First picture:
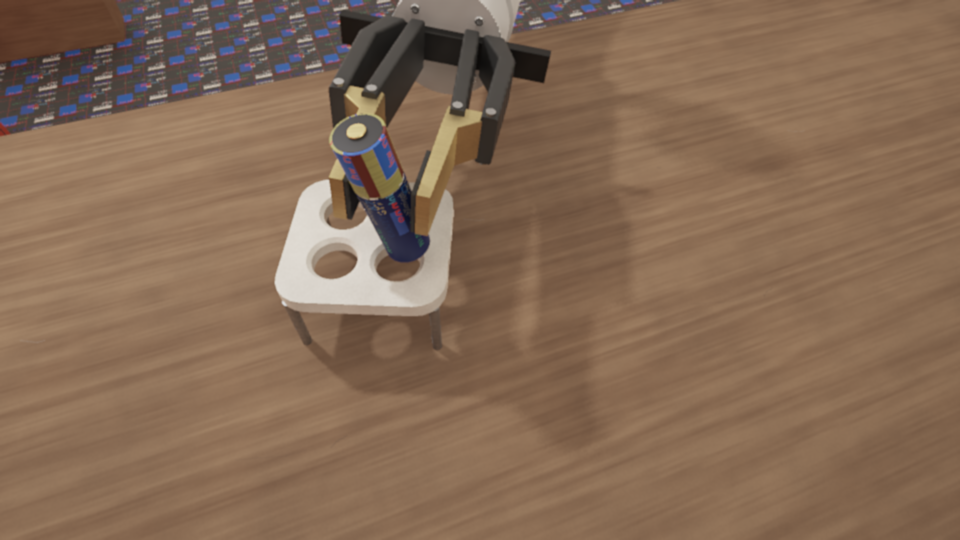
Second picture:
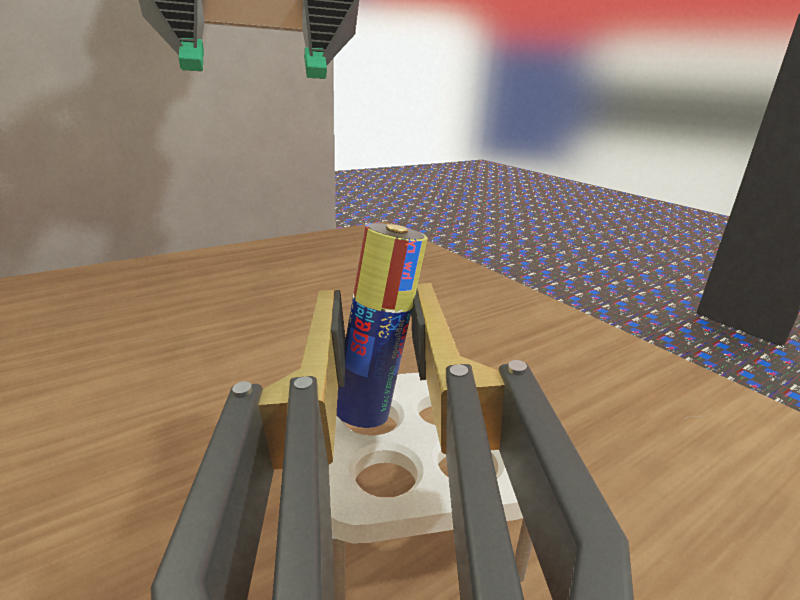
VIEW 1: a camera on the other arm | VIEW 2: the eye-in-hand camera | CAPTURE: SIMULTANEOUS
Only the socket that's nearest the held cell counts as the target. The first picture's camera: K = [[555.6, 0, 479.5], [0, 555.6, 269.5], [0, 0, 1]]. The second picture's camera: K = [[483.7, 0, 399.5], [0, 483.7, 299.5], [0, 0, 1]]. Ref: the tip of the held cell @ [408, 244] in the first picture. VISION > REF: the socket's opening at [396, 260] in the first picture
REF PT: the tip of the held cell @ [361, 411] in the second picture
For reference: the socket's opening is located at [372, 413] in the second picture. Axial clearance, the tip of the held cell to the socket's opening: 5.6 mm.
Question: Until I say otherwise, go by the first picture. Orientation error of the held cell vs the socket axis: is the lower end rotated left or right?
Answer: Right

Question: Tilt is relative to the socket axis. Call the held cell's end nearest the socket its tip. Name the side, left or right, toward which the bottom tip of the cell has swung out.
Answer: right

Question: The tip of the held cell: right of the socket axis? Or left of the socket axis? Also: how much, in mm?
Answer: Right, 6.4 mm

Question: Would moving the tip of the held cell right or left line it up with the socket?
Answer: Left

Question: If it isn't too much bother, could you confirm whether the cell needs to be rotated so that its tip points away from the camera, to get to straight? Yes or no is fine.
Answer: No

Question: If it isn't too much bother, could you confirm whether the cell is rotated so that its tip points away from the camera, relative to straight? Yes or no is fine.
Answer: Yes

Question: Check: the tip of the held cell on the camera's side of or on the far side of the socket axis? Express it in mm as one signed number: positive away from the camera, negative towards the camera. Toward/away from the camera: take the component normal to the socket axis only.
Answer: 4.1

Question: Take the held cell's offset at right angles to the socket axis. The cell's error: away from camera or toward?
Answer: Away from the camera.
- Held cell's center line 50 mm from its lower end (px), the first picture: [374, 170]
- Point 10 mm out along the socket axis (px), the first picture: [394, 246]
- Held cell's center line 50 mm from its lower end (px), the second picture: [385, 287]
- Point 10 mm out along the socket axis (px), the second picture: [372, 392]
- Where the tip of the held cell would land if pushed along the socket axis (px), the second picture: [360, 423]
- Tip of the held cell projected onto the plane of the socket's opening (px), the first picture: [409, 251]

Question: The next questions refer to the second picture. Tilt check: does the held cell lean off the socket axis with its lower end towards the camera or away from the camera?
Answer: Towards

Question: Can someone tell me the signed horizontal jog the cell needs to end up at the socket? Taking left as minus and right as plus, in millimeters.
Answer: +4.3 mm

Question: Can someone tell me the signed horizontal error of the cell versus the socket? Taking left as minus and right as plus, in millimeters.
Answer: -4.3 mm
